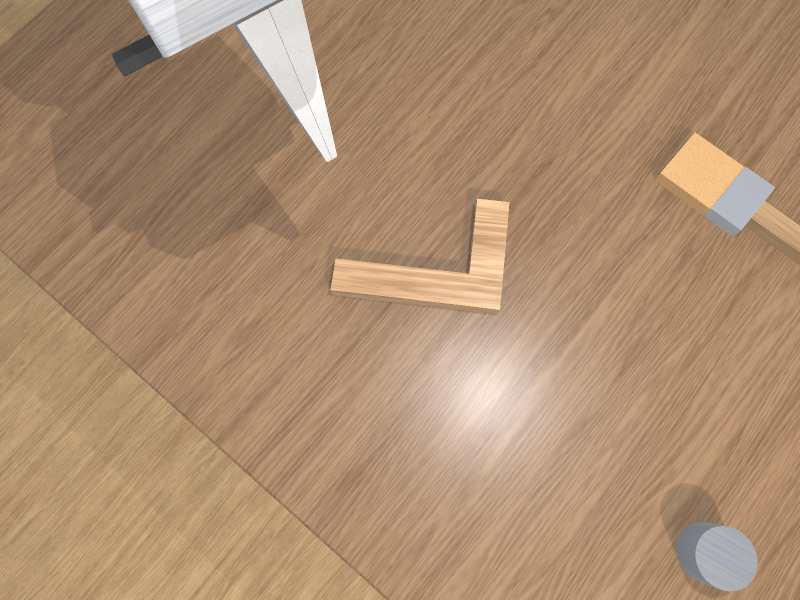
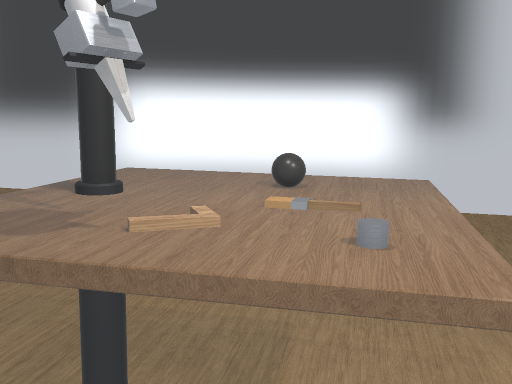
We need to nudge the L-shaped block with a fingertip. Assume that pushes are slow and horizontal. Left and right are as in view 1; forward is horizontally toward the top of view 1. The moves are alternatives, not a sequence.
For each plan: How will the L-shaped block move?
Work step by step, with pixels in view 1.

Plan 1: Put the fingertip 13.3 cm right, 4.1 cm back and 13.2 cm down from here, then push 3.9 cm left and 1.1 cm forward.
Center of mass: [440, 271]
Path: [536, 293] to [482, 280]
Looking along the push, its line passes 0.1 cm right of the center of mass.
That leaves almost no lever to turn it.
Answer: It slides along with almost no turn.

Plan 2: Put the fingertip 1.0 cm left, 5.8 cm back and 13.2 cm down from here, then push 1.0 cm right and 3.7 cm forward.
Center of mass: [440, 271]
Path: [338, 318] to [352, 270]
Looking along the push, its line passes 6.2 cm left of the center of mass.
Pushing on the left turns it clockwise.
Answer: It slides, and turns clockwise by about 15° (seen from above).
